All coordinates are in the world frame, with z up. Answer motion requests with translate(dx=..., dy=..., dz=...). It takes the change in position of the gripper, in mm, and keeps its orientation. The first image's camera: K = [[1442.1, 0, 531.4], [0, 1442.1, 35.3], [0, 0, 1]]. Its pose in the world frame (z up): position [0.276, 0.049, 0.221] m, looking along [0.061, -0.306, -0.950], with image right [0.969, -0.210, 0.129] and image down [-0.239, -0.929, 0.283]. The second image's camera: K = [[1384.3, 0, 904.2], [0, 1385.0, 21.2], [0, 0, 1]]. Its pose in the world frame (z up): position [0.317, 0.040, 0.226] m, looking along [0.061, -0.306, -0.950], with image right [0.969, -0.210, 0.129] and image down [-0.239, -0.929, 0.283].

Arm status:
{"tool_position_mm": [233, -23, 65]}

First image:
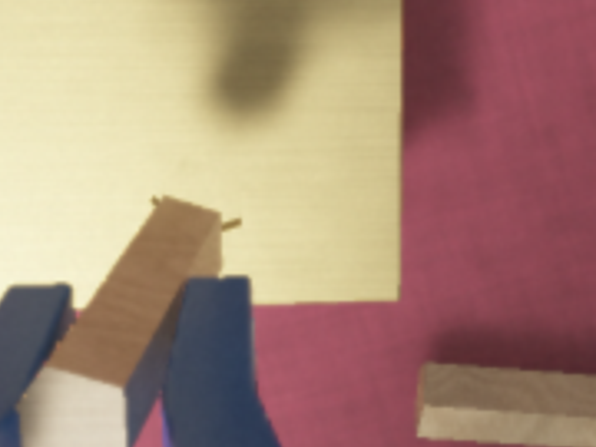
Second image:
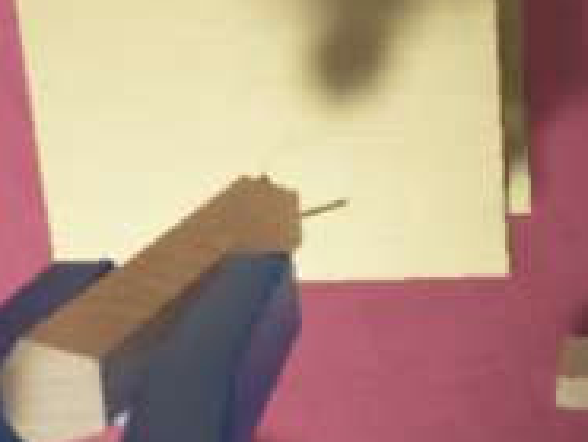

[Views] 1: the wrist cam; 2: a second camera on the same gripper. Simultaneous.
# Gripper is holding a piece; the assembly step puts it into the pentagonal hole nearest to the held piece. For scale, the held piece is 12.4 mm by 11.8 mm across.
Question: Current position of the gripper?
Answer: [233, -23, 65]
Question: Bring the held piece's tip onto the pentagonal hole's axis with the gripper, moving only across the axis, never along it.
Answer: translate(dx=0, dy=-2, dz=0)
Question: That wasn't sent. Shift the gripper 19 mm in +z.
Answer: translate(dx=0, dy=0, dz=19)
